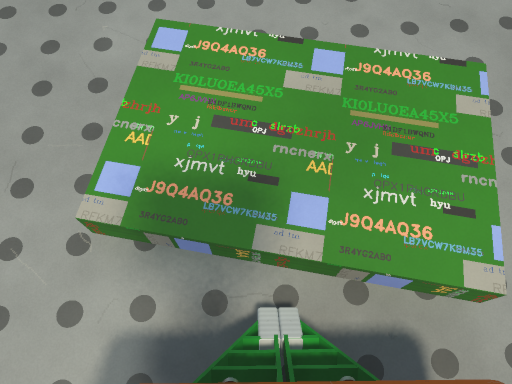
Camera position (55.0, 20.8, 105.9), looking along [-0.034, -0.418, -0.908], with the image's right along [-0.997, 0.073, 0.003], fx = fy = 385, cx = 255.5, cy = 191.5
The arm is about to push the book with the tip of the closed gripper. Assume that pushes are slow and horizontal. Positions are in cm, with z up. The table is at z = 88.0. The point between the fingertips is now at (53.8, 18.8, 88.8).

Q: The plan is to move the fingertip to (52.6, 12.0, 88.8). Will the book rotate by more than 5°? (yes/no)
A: no
